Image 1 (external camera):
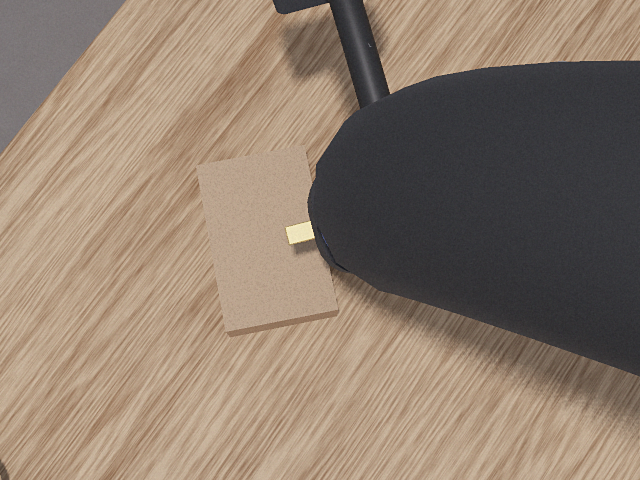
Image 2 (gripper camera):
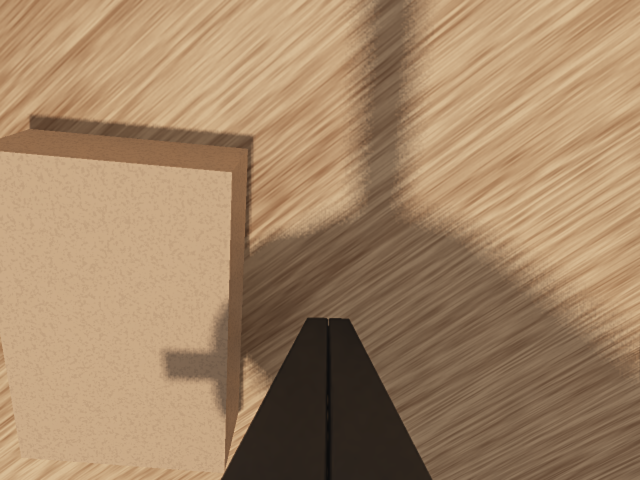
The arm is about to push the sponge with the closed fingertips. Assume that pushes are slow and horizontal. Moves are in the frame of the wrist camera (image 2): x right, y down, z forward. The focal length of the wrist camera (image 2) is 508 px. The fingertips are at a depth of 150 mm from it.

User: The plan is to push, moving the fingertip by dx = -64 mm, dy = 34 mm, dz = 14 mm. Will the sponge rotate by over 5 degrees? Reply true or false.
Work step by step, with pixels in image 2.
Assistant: The push goes from [327, 328] to [130, 424].
In image 2, it goes mostly left.
The center of mass is at [131, 308]. Projected to the push's height, it's at [127, 312].
The push's line passes below the center of mass.
Pushing left, below the center of mass, turns it clockwise.
Answer: true
